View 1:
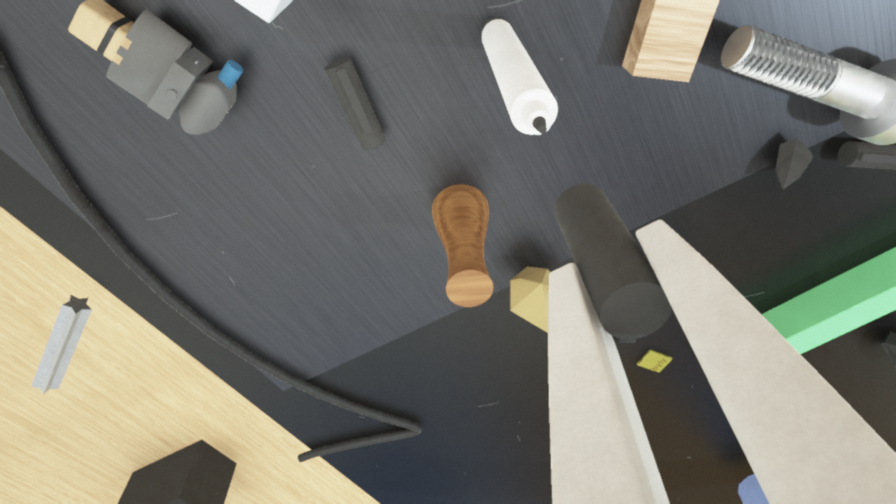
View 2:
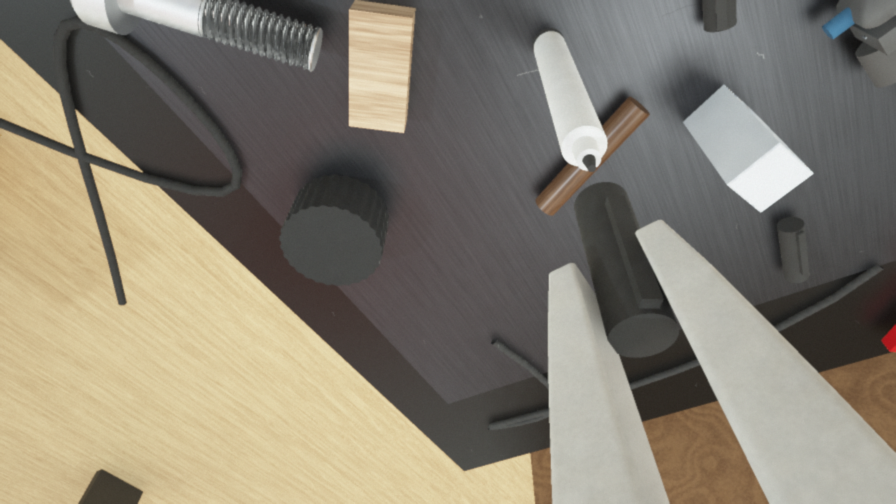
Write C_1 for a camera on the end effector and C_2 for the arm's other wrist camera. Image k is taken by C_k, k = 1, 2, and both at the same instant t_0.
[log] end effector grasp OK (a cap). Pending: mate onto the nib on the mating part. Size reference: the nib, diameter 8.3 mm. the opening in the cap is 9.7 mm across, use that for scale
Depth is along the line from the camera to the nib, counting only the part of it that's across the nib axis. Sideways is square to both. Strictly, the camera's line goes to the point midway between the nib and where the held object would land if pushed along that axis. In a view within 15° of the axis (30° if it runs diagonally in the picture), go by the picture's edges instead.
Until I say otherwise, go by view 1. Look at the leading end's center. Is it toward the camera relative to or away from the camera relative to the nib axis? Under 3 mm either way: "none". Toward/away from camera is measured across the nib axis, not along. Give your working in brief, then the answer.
View 1: leading end at (580, 207), nib at (542, 129)
View 2: leading end at (600, 203), nib at (591, 168)
Let g be the gap along the axis, d the offset away from view 1's camera, and s the offset to the right in view 1
s ≈ 0.2 mm
In view 1 it looks 21.5 mm out along the axis: 0.42 g + 0.91 d = 21.5
In view 2 it looks 8.8 mm out along the axis: 0.54 g - 0.84 d + 0.06 s = 8.8
Solving: g = 30.9 mm, d = 9.4 mm
Answer: Away

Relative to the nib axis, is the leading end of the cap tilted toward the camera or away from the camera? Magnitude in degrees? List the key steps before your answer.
If it were straight, the cap would be seen about 34° from end-on
It's seen about 31° from end-on
Its back end leans 34 - 31 = 3° toward the camera, so its leading end points away from the camera
Answer: 3 degrees away
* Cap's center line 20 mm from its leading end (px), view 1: (602, 248)
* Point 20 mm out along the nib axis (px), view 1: (556, 159)
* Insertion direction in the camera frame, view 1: [-0.04, -0.57, 0.82]
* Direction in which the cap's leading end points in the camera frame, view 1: [-0.03, -0.53, 0.85]
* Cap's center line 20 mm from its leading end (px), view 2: (617, 257)
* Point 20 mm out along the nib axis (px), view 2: (604, 205)
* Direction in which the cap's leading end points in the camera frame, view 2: [0.02, -0.67, 0.74]
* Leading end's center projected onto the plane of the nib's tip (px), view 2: (580, 144)
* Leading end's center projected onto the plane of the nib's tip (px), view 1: (555, 154)
